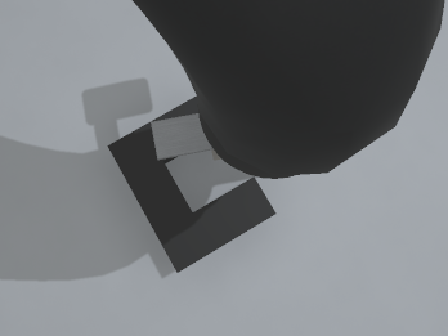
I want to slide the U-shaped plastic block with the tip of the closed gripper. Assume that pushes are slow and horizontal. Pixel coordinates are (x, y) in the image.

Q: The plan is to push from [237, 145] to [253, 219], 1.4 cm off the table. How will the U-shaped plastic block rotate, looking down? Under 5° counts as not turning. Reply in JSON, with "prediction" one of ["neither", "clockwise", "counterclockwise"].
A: {"prediction": "clockwise"}
